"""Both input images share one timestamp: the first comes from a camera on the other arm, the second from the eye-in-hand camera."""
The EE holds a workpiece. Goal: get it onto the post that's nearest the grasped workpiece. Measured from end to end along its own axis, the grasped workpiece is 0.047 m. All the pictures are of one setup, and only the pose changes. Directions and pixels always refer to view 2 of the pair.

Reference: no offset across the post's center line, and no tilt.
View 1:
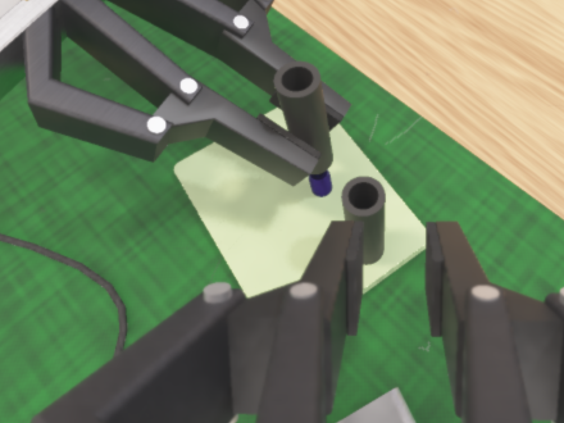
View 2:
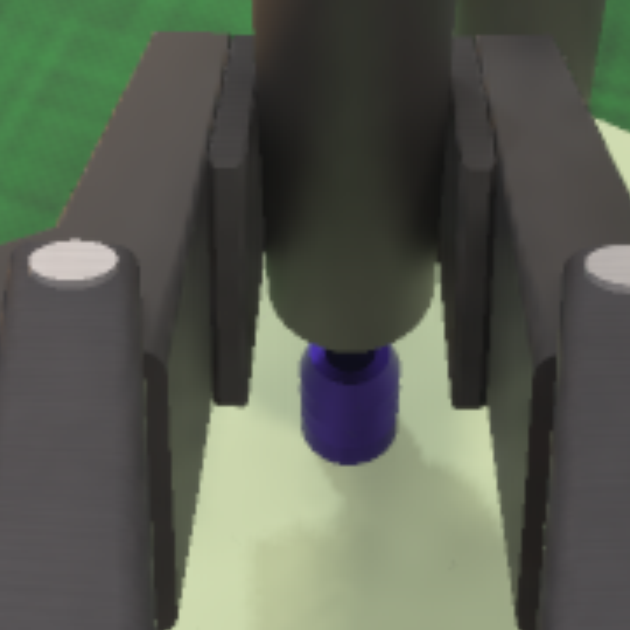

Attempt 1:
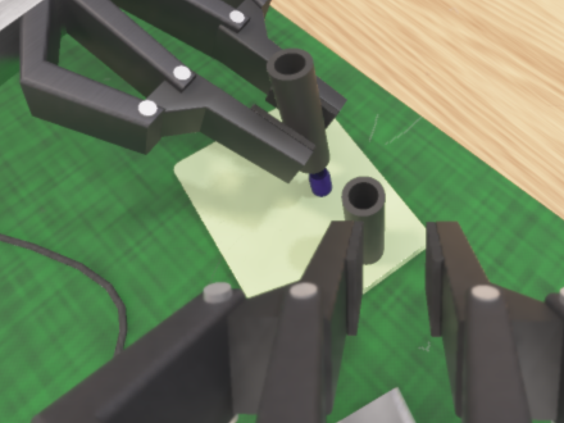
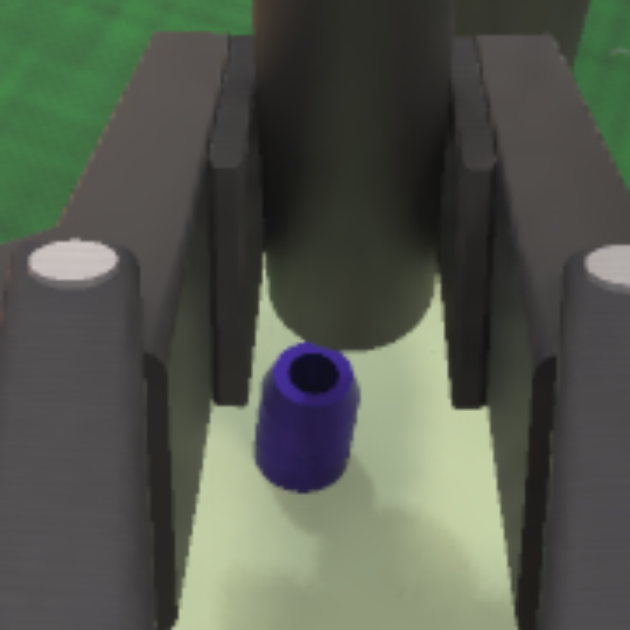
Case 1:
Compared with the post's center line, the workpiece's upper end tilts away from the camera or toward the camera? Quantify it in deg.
5 deg toward

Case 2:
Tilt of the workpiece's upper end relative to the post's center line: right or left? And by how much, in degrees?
5 deg left
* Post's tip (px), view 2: [313, 373]
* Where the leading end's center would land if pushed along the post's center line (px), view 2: [335, 375]
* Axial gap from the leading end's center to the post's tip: 0.0136 m

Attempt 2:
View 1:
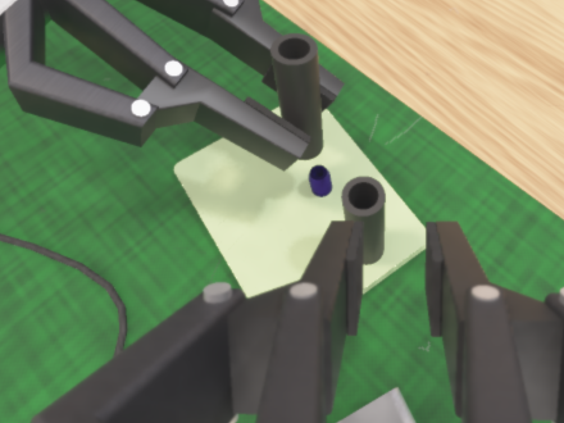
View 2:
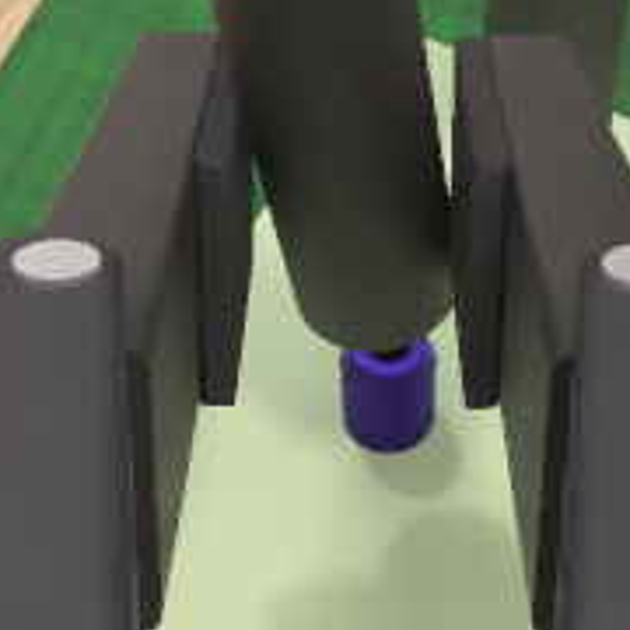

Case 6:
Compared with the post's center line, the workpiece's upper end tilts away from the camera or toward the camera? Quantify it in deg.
1 deg away

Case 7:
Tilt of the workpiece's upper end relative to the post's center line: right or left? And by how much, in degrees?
7 deg left
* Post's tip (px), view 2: [388, 342]
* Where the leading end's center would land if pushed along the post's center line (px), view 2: [378, 381]
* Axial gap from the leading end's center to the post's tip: 0.0160 m
